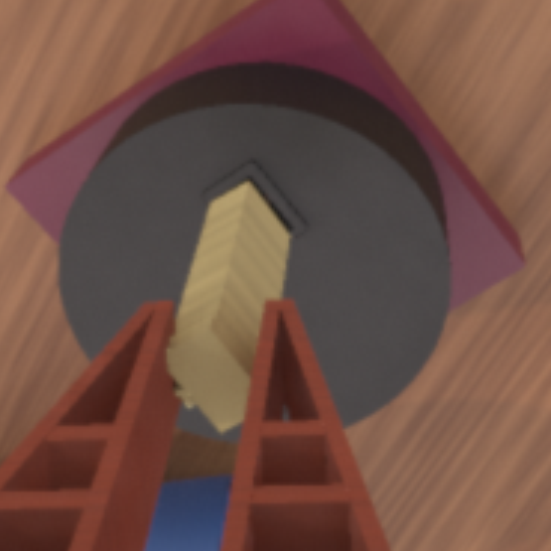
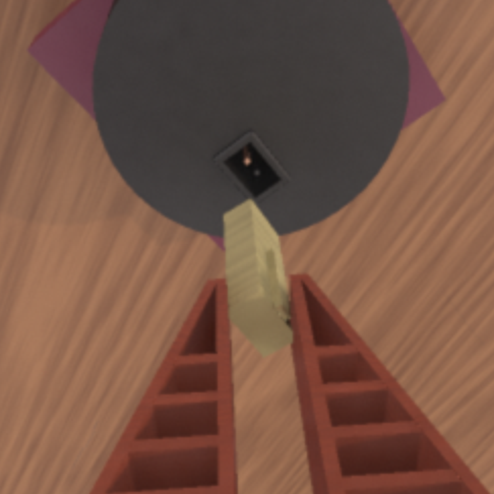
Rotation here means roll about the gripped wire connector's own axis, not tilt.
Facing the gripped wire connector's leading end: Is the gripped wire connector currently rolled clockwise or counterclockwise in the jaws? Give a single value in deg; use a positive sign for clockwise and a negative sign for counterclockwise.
+31
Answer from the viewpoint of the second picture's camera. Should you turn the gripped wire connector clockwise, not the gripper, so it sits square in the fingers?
Yes
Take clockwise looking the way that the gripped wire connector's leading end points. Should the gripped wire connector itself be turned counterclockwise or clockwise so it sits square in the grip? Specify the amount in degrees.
31° clockwise
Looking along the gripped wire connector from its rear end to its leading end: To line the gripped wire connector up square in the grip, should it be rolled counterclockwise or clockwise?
Clockwise
